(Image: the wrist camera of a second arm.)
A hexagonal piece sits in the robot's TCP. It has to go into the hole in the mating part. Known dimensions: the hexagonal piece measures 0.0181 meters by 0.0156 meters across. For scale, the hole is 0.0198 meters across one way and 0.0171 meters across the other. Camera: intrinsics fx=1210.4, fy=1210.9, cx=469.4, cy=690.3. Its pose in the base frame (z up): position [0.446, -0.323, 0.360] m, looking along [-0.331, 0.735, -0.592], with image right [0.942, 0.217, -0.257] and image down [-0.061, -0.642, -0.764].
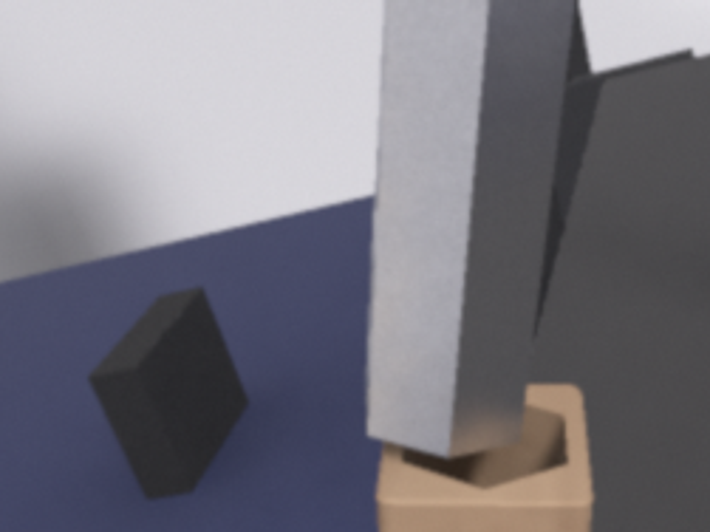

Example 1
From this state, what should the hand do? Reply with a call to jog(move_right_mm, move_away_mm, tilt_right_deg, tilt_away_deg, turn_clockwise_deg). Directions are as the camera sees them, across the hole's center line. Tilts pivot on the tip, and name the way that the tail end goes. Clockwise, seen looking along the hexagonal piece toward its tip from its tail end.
jog(4.6, -0.3, -5, -8, 6)

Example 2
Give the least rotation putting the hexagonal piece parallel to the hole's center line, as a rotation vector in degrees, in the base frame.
[9, -3, -2]

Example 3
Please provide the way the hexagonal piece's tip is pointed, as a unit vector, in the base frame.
[-0.32, -0.13, -0.94]

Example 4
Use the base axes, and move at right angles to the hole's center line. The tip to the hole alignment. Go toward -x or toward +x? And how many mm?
+x, 4 mm
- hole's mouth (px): (485, 438)
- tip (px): (441, 421)
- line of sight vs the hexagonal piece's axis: 67.9°
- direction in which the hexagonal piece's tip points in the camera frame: [-0.09, 0.82, 0.56]
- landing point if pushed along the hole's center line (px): (441, 436)
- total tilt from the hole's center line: 9.4°
